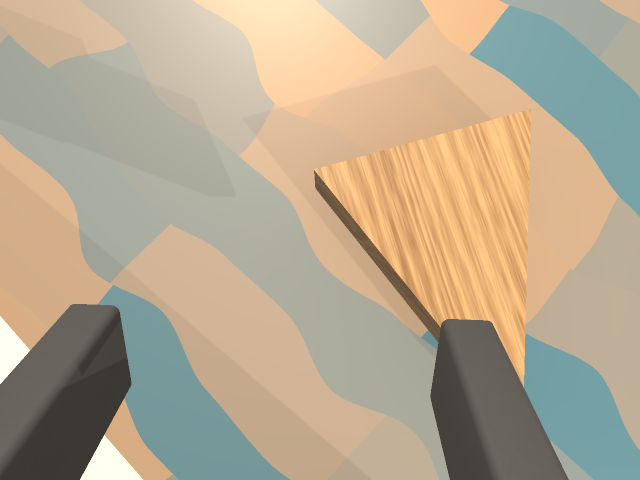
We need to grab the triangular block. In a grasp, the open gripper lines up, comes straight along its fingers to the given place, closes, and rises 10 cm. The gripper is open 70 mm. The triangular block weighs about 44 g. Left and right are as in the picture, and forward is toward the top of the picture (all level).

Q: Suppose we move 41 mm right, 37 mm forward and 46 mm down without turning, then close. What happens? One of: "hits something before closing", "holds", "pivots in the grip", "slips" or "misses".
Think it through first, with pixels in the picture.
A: Open fingertips: (312, 227) and (525, 235)
Their height above the table: 13 mm
Way in: clear.
The fingers overlap it by 19 mm from their tips.
Width at the pads: 59 mm
Once gripped, the pads press on it about 20° from head-on.
Weight: about 44 g
Center of mass: (446, 235)
The pads can hold that.
Answer: holds

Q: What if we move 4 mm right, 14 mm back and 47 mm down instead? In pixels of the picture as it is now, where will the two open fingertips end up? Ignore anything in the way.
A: (194, 386) and (416, 395)
